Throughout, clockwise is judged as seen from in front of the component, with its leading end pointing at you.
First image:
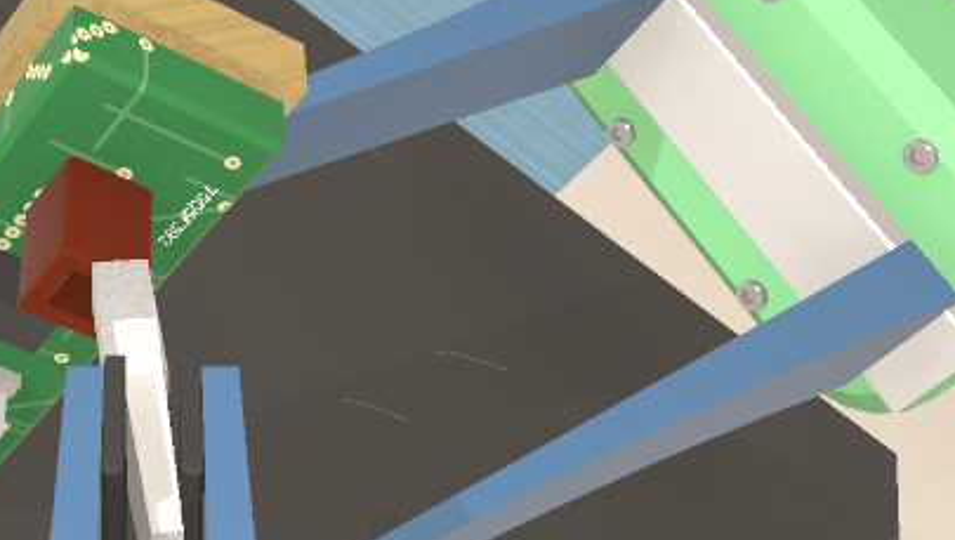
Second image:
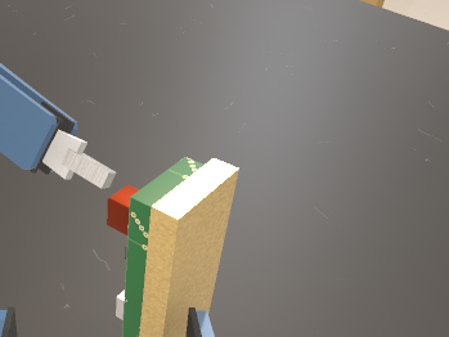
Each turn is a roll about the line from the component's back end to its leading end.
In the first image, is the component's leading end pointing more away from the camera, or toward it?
away
